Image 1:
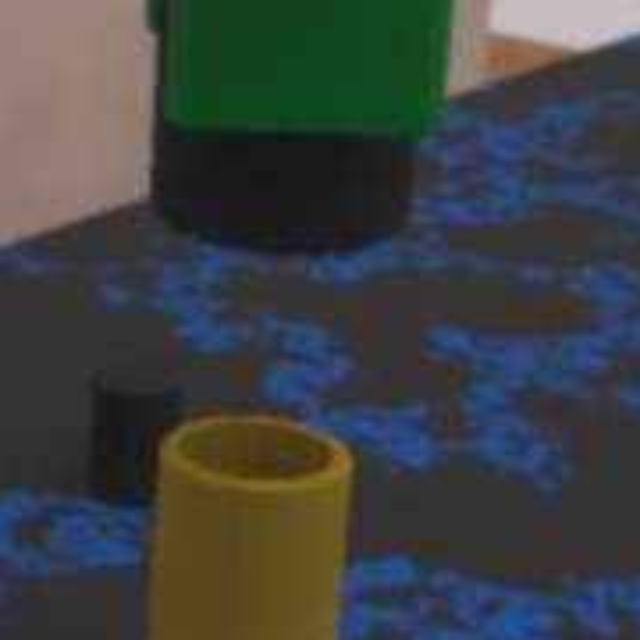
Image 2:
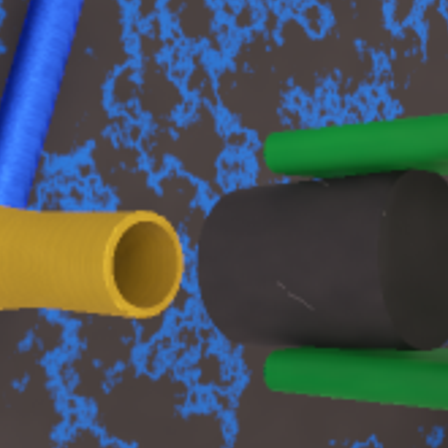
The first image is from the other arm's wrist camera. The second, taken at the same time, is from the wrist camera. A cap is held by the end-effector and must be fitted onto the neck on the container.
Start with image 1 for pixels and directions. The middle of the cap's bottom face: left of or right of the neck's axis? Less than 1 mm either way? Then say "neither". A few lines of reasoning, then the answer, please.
Leading end at [280, 208], neck at [256, 450]
Gap along the axis ≈ 19.7 mm
Pushed straight on, it lands at [261, 452]
Its miss has a component of 4.5 px right
Scale that way ≈ 12.88 px/mm
Offset = 4.5 / 12.88 = 0.3 mm
Final answer: neither
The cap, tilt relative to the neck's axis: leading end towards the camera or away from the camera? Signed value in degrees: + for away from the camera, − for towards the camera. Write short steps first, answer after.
If it were straight, the cap would be seen about 74° from end-on
It's seen about 70° from end-on
Its tail end leans 74 - 70 = 4° towards the camera, so its leading end points away from the camera
Final answer: 4
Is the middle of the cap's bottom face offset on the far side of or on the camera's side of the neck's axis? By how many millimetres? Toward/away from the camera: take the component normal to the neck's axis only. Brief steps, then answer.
Image 1: leading end at [280, 208], neck at [256, 450]
Image 2: leading end at [249, 267], neck at [146, 264]
Let g be the gap along the axis, d the offset away from image 1's camera, and s the offset to the right in image 1
s ≈ 0.3 mm
In image 1 it looks 18.2 mm out along the axis: 0.93 g + 0.37 d = 18.2
In image 2 it looks -0.3 mm across the axis (down is positive): 1.0 d - 0.09 s = -0.3
Solving: g = 19.7 mm, d = -0.3 mm
Final answer: 0.3 mm to the camera's side
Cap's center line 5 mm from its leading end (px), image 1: [284, 145]
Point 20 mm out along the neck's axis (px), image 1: [275, 204]
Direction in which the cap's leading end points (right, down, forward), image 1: [-0.08, 0.91, 0.40]
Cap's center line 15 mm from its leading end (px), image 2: [346, 262]
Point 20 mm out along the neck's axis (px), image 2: [252, 269]
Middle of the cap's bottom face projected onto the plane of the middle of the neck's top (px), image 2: [144, 262]
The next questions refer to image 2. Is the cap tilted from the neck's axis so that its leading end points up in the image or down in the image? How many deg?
4° down
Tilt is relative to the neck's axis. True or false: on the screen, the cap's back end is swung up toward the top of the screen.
True
